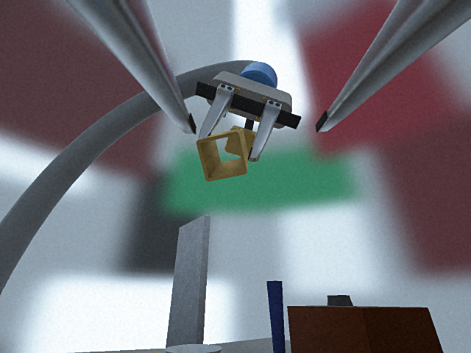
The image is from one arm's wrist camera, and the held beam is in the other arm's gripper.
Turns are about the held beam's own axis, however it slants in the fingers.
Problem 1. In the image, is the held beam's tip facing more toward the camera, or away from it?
toward
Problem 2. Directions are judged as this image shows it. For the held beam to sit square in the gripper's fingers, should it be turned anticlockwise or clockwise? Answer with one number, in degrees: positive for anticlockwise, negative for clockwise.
-31.1
